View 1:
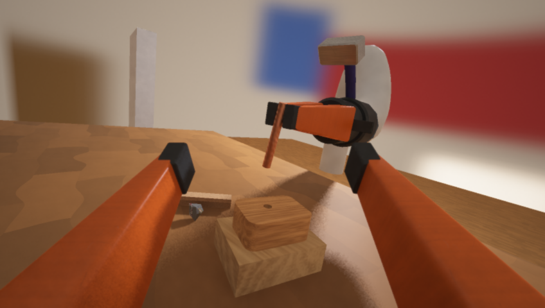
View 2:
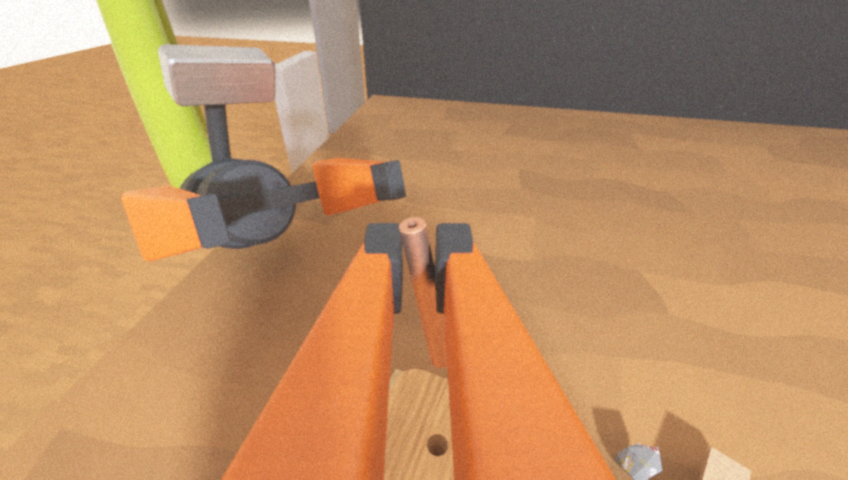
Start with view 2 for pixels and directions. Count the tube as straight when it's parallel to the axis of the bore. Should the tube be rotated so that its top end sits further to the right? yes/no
yes

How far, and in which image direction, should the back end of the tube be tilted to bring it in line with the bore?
10° to the right

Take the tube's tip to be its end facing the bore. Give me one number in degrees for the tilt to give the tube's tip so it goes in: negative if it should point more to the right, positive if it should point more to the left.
+10°

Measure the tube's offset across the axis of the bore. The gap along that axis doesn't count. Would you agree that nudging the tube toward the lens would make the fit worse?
No

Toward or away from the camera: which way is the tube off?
Away from the camera
